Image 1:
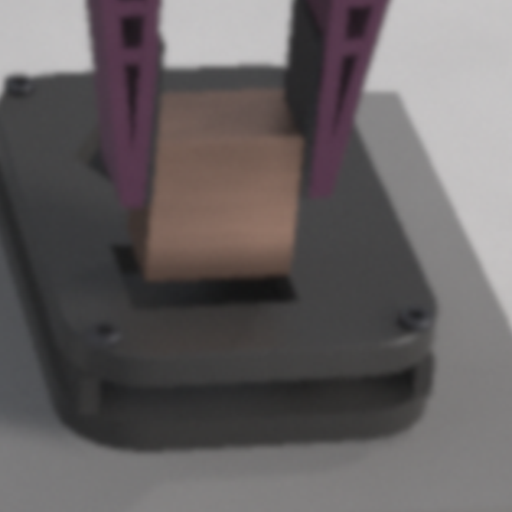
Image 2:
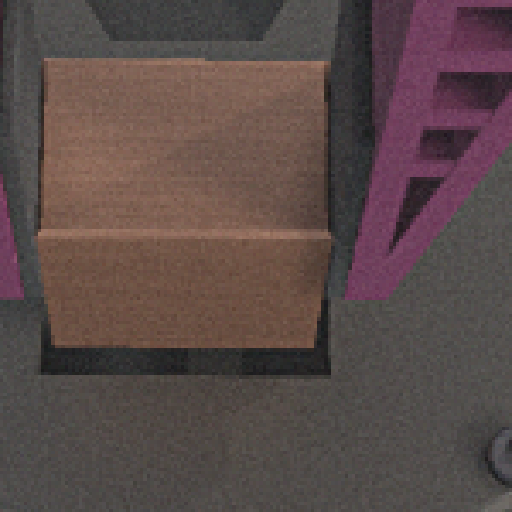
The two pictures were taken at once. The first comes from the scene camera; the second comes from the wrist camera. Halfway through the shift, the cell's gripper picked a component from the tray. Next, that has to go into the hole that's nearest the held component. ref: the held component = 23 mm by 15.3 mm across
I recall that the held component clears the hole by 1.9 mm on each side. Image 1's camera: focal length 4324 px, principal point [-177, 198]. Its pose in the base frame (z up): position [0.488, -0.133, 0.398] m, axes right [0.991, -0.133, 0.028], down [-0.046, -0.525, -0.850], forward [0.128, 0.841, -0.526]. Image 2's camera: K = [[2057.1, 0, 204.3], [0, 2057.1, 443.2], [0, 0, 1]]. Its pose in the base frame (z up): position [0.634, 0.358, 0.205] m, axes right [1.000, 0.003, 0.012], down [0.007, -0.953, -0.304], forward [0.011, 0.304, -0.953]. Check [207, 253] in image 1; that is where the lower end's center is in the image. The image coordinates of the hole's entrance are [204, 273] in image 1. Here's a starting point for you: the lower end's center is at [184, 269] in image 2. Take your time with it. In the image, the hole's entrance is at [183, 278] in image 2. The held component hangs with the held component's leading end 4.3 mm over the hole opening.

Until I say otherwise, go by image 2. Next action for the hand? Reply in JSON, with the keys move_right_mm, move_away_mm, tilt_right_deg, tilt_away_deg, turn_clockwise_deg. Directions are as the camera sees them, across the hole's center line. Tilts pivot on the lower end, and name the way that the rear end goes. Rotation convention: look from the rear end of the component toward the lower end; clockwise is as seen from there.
{"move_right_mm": 0.0, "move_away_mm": 0.9, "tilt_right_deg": 0, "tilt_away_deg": 0, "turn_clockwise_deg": 0}
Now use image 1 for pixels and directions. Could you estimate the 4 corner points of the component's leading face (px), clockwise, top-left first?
[130, 232], [265, 226], [285, 274], [147, 281]
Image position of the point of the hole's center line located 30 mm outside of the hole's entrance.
[218, 110]
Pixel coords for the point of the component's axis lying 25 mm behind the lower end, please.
[219, 117]
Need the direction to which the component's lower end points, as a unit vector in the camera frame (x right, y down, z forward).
[-0.03, 0.85, 0.53]
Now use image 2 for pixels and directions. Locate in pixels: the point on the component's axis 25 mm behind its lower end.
[185, 147]
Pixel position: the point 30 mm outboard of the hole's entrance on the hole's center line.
[184, 132]
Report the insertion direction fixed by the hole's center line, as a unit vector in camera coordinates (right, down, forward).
[-0.01, 0.30, 0.95]
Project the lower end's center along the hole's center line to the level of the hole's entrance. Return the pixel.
[184, 287]
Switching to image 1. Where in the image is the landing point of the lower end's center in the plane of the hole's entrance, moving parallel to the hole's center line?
[205, 276]
